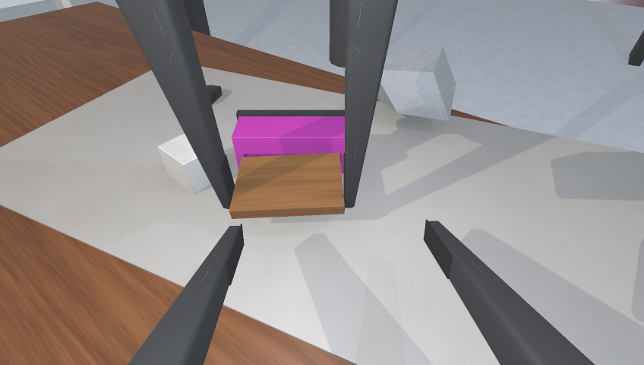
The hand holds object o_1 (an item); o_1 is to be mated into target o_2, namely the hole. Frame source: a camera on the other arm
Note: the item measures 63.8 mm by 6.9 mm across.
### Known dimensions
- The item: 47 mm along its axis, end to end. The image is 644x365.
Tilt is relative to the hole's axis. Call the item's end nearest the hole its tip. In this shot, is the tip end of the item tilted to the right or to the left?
It's tilted to the left.
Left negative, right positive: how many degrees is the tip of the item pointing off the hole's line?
-2°
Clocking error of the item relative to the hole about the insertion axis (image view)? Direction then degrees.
CCW 2 deg
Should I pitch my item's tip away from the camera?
Yes.
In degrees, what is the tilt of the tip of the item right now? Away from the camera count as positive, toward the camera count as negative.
-2°
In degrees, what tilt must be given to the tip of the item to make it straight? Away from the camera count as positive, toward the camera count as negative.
+2°
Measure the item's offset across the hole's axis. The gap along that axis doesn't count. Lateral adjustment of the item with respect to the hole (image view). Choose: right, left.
Right
